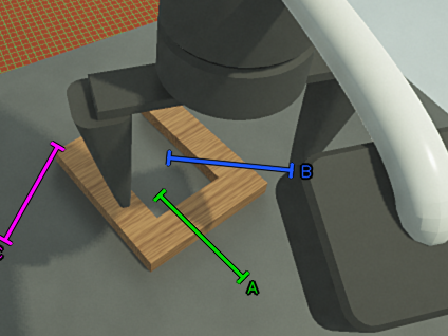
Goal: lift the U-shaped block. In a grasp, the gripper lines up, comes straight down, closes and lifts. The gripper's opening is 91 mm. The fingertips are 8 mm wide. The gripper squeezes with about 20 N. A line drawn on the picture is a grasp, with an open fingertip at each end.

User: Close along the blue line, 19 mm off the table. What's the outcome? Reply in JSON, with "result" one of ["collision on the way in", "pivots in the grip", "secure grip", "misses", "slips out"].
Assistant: {"result": "misses"}
